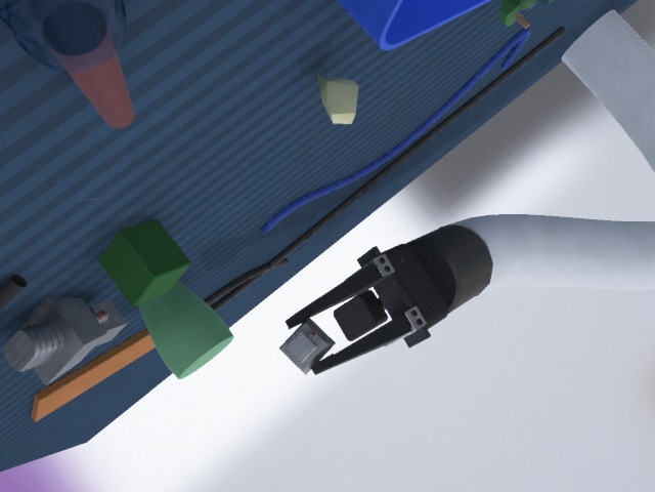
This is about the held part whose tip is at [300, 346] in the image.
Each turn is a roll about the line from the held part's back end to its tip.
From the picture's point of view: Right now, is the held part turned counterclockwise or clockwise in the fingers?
counterclockwise

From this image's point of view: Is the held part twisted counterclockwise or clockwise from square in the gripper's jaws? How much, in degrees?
16.0 degrees counterclockwise
